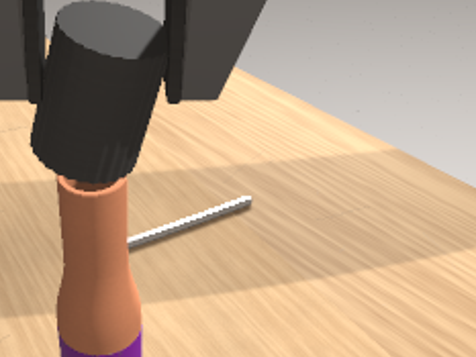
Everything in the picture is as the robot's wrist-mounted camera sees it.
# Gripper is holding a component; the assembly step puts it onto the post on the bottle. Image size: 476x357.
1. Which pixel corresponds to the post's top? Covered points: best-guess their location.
(91, 173)

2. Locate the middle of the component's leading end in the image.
(83, 148)

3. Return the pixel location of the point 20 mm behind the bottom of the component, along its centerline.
(114, 29)

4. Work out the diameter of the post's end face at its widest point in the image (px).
70 px

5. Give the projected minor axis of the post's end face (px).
42 px

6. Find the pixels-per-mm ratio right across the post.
6.1

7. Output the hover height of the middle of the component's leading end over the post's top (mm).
10 mm

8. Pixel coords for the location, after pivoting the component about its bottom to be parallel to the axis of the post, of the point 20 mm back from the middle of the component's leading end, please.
(77, 24)

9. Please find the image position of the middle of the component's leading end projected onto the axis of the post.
(88, 120)

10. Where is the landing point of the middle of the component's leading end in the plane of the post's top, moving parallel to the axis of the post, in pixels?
(86, 202)

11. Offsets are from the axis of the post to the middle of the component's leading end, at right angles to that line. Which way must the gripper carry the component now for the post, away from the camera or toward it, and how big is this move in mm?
Away from the camera, 7 mm.

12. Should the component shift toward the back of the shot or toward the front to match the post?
Toward the back

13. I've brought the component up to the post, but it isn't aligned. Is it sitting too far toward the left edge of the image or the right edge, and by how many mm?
The left edge, 1 mm

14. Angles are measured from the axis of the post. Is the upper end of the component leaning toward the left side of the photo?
No

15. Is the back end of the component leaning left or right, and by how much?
Right, 14°

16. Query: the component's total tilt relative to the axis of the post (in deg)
14°
